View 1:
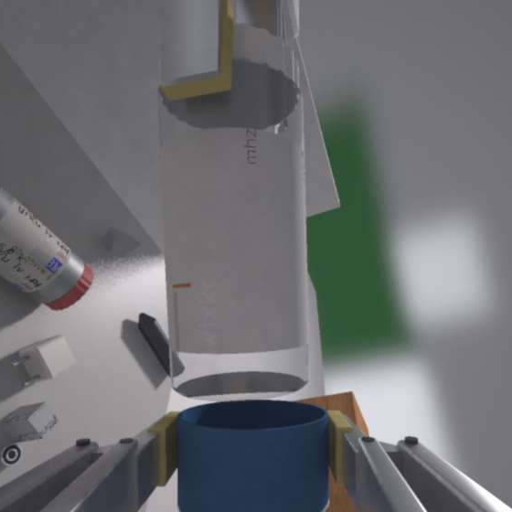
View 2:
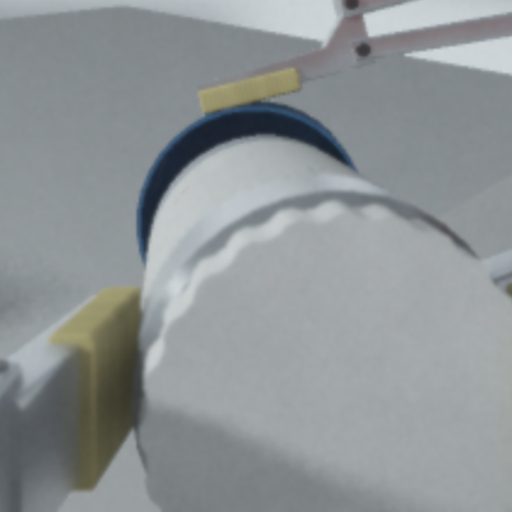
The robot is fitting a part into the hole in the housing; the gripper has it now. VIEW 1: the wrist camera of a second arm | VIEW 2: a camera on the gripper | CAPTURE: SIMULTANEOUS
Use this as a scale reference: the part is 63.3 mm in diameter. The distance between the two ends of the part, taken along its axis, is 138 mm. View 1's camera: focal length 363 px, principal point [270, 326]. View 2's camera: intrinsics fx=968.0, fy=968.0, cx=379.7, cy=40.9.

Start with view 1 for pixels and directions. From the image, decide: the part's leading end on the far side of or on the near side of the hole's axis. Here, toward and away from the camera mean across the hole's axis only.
Near side
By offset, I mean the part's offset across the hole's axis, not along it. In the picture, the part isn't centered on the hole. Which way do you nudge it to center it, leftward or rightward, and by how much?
Rightward, 5 mm
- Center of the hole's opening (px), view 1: [253, 411]
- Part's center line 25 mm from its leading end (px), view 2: [271, 263]
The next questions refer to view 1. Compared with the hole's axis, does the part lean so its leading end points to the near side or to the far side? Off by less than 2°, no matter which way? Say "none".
Far side
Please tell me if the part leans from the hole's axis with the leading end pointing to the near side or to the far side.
Far side
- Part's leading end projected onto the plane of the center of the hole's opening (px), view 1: [241, 412]
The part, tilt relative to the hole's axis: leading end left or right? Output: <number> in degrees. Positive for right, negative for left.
2
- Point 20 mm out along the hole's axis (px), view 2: [251, 233]
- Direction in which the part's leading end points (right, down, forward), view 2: [-0.21, 0.02, 0.98]
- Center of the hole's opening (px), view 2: [253, 221]
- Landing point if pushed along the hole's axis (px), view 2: [263, 237]
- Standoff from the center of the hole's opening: 13 mm
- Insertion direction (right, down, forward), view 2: [-0.10, 0.02, 0.99]
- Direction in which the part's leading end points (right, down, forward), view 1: [0.03, 1.00, 0.07]
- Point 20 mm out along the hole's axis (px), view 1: [253, 369]
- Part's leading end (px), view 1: [241, 383]
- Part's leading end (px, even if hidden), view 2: [262, 245]
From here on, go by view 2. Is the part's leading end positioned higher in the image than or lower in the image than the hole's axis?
Lower
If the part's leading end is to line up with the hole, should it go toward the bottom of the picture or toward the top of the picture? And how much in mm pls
5 mm up
